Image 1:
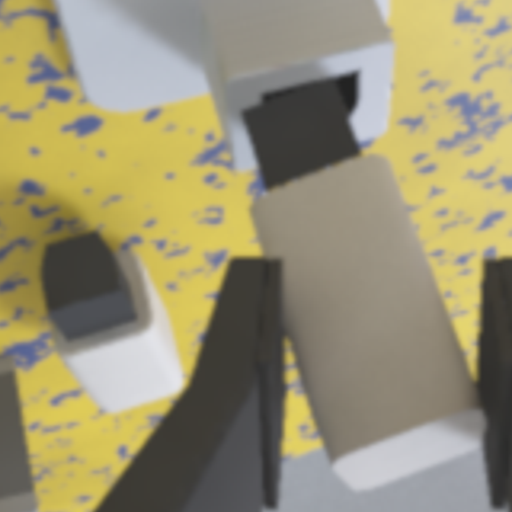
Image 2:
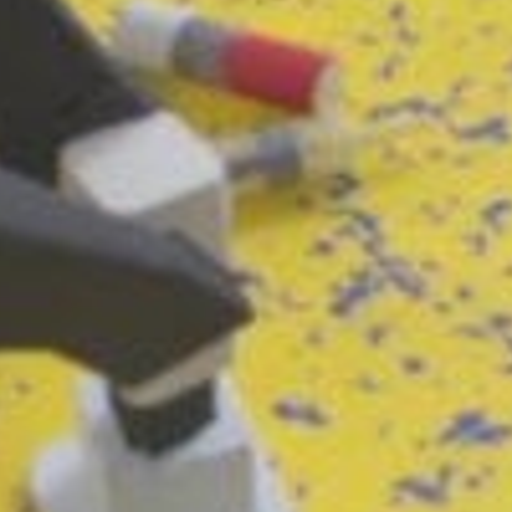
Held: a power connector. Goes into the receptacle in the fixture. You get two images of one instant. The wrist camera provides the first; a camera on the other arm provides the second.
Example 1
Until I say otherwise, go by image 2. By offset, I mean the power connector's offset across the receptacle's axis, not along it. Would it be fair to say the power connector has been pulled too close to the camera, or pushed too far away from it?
pulled

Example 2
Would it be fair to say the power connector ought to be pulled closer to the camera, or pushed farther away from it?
pushed

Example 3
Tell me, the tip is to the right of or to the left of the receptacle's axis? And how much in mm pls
Right, 0.8 mm

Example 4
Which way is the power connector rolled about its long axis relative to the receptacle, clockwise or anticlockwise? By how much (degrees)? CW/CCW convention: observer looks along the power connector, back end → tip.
Anticlockwise, 13 degrees

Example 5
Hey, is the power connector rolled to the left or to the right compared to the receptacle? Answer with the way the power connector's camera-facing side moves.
Right
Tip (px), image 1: [297, 116]
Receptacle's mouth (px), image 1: [311, 110]
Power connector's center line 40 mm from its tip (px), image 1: [388, 378]
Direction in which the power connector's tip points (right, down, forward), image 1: [-0.30, -0.80, 0.52]
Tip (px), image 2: [166, 418]
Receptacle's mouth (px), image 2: [160, 411]
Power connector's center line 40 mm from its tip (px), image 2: [146, 215]
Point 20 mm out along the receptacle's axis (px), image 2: [150, 315]
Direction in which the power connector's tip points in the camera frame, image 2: [-0.05, 0.68, 0.73]
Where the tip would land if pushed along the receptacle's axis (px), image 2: [166, 419]
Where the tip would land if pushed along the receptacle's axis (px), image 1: [297, 115]

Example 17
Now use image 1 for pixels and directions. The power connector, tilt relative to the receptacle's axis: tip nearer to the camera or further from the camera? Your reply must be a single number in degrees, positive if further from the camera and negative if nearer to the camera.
0
